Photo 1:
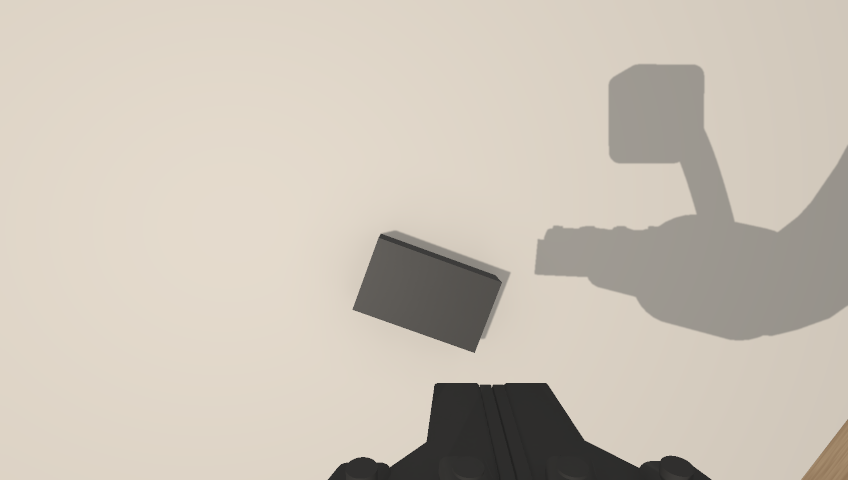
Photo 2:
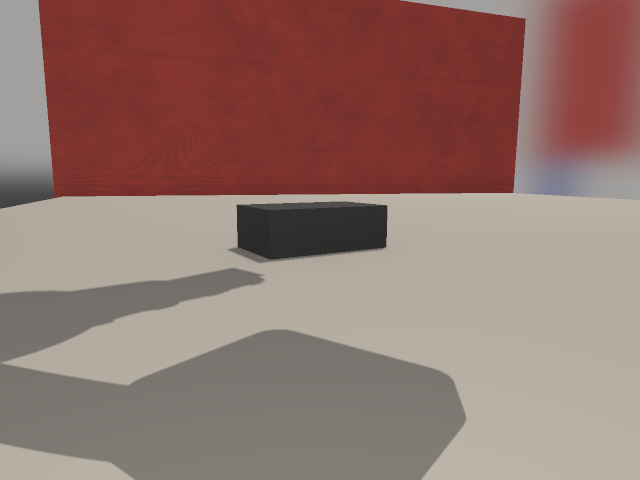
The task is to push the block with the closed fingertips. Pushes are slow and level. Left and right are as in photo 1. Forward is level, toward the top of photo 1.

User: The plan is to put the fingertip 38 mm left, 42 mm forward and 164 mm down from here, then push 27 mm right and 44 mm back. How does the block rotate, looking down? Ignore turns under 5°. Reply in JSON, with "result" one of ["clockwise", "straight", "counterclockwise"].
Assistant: {"result": "counterclockwise"}
